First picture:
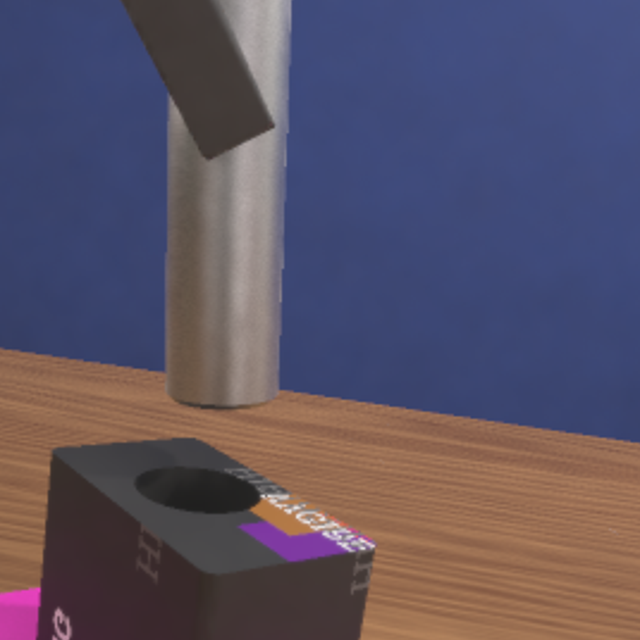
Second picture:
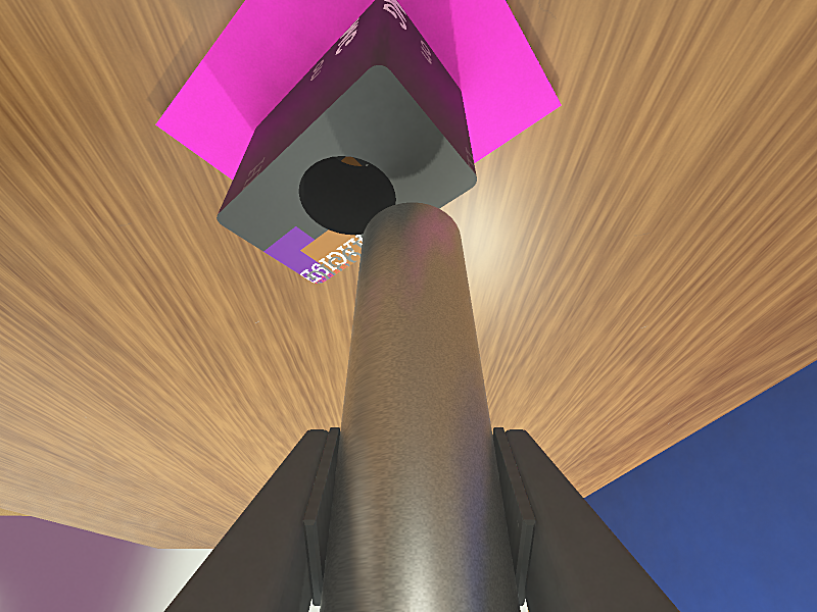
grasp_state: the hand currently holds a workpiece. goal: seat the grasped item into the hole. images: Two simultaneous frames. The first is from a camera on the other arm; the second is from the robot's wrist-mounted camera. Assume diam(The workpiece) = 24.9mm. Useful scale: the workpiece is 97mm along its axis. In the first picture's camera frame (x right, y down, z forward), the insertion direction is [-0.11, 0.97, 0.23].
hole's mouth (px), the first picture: (197, 488)
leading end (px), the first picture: (221, 397)
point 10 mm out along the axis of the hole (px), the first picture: (203, 443)
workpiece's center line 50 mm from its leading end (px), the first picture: (226, 168)
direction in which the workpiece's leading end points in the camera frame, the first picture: [-0.01, 0.98, 0.21]
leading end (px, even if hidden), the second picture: (411, 241)
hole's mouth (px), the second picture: (348, 199)
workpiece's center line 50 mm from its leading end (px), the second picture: (415, 425)
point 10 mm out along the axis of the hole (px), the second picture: (344, 223)
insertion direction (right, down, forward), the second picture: [0.00, -0.79, 0.61]
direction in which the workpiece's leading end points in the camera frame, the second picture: [-0.01, -0.73, 0.69]
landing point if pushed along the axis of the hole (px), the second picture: (411, 202)
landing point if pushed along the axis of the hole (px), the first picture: (213, 463)
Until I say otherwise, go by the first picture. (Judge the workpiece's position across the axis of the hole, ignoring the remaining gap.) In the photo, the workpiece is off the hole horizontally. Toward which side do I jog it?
The left side
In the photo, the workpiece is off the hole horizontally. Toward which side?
The right side
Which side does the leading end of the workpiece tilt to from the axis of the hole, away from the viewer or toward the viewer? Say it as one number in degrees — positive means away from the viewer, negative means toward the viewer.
-1
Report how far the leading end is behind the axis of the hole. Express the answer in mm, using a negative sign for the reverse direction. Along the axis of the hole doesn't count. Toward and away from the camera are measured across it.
17.4
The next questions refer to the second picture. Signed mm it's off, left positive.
-17.6 mm
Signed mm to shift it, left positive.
17.6 mm
